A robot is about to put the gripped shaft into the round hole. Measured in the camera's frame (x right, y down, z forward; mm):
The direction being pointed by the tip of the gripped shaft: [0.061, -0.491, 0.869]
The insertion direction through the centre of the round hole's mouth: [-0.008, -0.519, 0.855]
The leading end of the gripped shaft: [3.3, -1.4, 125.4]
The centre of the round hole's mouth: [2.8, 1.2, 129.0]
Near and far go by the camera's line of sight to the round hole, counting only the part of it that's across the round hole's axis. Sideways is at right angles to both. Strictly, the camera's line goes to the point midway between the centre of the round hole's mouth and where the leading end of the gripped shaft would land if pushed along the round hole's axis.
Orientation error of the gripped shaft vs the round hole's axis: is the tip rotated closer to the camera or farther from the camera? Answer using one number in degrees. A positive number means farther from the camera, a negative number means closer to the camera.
+2
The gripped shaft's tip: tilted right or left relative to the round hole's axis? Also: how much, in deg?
Right, 4°
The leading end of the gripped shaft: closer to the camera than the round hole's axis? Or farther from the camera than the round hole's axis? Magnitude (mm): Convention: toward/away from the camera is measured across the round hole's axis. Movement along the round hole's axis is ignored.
Closer, 4 mm
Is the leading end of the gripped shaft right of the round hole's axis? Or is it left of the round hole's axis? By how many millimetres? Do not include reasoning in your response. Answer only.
Right, 1 mm
